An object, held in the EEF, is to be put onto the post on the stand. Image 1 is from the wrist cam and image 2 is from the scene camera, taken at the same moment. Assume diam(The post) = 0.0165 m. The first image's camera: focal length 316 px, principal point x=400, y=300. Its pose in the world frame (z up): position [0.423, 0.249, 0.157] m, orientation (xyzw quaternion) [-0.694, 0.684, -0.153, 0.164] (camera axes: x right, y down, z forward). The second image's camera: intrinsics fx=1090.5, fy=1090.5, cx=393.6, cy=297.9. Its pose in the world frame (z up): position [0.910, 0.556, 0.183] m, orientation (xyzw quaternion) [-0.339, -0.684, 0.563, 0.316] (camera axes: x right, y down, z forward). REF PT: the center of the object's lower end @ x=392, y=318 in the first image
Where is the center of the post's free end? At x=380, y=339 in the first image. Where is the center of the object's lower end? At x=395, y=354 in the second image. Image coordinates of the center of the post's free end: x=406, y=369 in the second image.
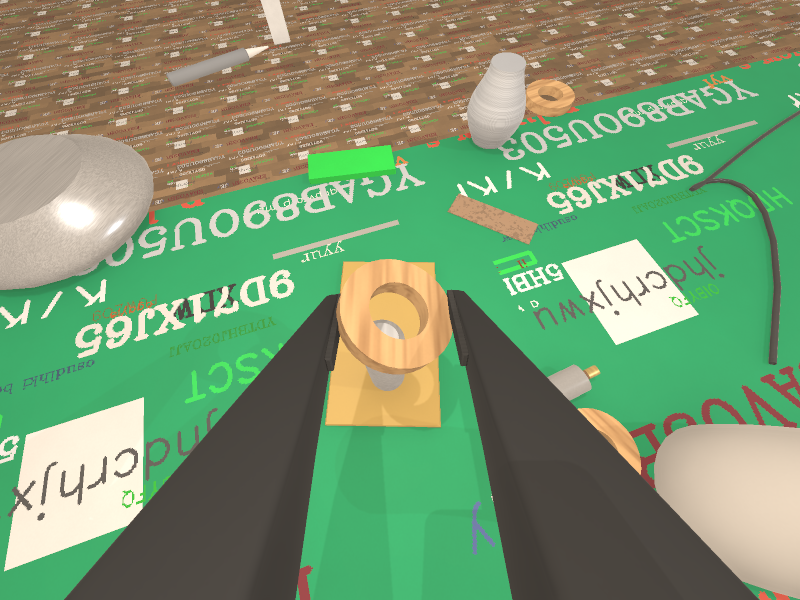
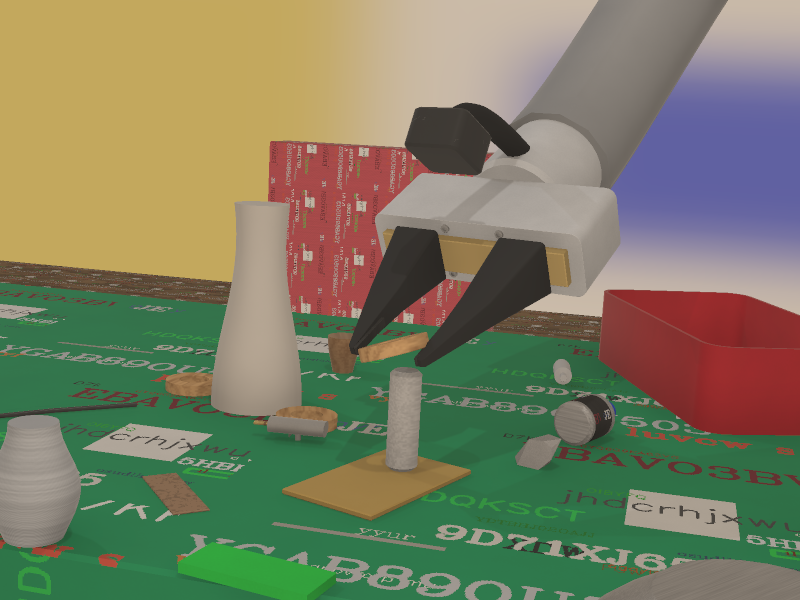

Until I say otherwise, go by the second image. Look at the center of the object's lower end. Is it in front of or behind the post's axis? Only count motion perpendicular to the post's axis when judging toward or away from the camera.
in front
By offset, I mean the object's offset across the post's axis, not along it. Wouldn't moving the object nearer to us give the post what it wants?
No
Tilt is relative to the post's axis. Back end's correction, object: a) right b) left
a
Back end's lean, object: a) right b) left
b
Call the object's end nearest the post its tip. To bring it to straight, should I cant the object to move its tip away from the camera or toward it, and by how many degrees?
Tip away from the camera, 9.5°
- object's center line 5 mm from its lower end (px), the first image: x=397, y=312
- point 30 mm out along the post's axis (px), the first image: x=373, y=301
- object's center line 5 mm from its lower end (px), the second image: x=393, y=344
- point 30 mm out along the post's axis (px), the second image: x=409, y=312
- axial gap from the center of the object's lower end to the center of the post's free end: 8.3 mm
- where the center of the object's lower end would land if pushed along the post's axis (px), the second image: x=394, y=369
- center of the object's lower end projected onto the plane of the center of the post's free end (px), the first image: x=393, y=327
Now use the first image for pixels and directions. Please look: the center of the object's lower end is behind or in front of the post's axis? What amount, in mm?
behind, 3.7 mm
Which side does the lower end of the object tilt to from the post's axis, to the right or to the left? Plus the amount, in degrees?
left, 19.4 deg
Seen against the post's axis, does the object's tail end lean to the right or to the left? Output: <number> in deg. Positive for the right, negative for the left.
19.4
